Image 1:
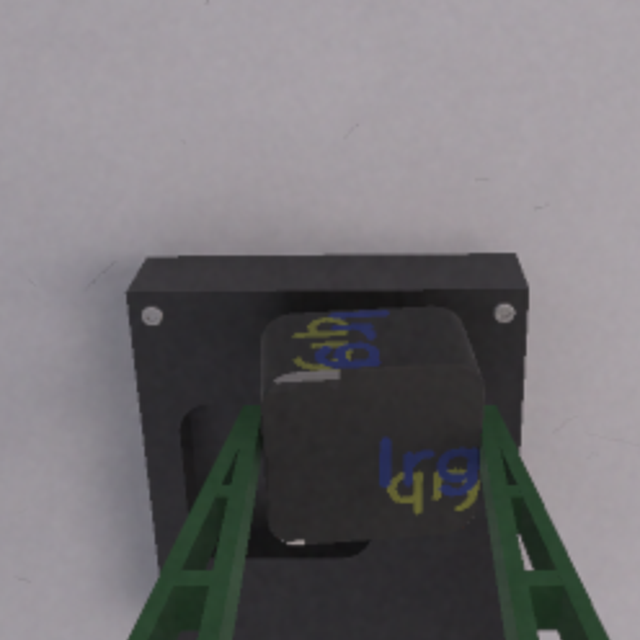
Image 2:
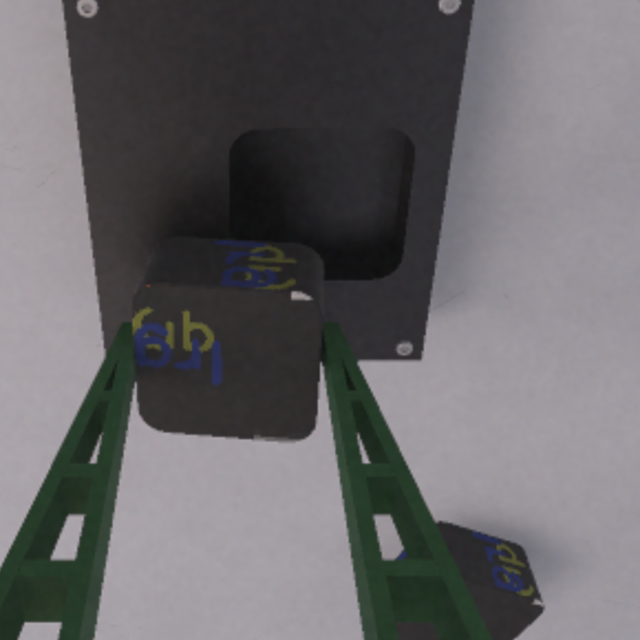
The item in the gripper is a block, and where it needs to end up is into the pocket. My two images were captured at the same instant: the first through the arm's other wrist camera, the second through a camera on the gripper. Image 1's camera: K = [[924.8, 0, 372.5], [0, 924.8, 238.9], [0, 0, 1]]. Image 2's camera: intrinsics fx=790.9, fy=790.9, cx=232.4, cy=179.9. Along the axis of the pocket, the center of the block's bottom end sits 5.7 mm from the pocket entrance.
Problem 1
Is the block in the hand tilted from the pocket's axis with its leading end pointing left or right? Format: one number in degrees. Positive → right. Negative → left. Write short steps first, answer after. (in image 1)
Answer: Leading end at [363, 393]
20 mm back along its center line: [372, 451]
If it were straight, that would be at [362, 444]
The difference has a component of 11.6 px right
At about 4.9 px/mm, that's 11.6 / 4.9 = 2.4 mm
Its rear end leans asin(2.4 / 20) = 7° that way, so its leading end points left
Answer: -7
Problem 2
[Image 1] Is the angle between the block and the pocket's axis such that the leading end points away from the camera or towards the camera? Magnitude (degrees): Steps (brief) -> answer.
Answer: Leading end at [363, 393]
20 mm back along its center line: [372, 451]
If it were straight, that would be at [362, 444]
The difference has a component of 6.6 px away from the camera
At about 4.16 px/mm, that's 6.6 / 4.16 = 1.6 mm
Its rear end leans asin(1.6 / 20) = 5° that way, so its leading end points towards the camera
Answer: Towards, 5°
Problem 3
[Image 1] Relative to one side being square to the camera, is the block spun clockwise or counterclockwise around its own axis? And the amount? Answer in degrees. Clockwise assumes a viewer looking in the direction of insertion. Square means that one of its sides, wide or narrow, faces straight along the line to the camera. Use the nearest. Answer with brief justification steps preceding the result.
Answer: Across its leading end, its midline runs from [266, 399] to [457, 387]
Square to the camera, that would run from [267, 409] to [457, 376]
So it's rolled about 8° clockwise
Answer: Clockwise, 8°
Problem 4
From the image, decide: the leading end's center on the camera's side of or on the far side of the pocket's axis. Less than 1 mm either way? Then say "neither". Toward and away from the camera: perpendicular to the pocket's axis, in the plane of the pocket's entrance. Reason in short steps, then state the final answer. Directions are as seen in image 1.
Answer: Image 1: leading end at [363, 393], pocket at [277, 484]
Image 2: leading end at [236, 312], pocket at [319, 208]
Let g be the gap along the axis, d the offset away from image 1's camera, and s the offset to the right in image 1
s ≈ 17.6 mm
In image 1 it looks -21.9 mm out along the axis: 0.6 g + 0.8 d - 0.05 s = -21.9
In image 2 it looks 23.1 mm out along the axis: 0.54 g - 0.8 d - 0.25 s = 23.1
Solving: g = 5.7 mm, d = -30.5 mm
Answer: Camera's side
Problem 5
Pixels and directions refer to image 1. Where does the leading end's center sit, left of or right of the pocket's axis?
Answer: Right
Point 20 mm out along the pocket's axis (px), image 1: [269, 539]
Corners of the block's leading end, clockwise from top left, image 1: [261, 315], [462, 305], [453, 462], [270, 474]
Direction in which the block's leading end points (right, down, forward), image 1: [-0.11, -0.45, 0.89]
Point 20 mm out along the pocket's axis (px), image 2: [327, 255]
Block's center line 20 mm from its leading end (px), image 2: [227, 360]
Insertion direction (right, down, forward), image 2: [0.00, -0.50, 0.86]
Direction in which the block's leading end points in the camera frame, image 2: [0.11, -0.42, 0.90]
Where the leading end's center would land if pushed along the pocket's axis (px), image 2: [236, 298]
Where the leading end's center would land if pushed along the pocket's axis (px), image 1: [363, 380]
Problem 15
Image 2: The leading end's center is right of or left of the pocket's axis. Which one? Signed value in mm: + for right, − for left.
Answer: -23.3
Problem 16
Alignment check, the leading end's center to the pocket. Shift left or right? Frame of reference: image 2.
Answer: Right
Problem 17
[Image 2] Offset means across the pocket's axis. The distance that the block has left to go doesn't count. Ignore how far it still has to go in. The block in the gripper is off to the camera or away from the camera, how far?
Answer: Away from the camera, 26.5 mm.
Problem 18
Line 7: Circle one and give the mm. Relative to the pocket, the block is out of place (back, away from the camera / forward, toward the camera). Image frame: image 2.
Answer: Back, away from the camera, 26.5 mm
